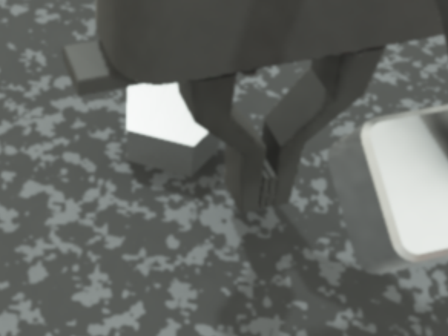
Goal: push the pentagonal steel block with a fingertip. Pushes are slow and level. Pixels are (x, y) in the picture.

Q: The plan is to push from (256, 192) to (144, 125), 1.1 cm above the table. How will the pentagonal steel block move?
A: It slides, and turns clockwise by about 50° (seen from above).

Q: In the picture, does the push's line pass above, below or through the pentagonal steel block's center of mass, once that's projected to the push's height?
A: Below it

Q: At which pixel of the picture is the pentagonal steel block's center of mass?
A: (172, 123)

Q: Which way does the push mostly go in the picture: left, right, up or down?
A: left
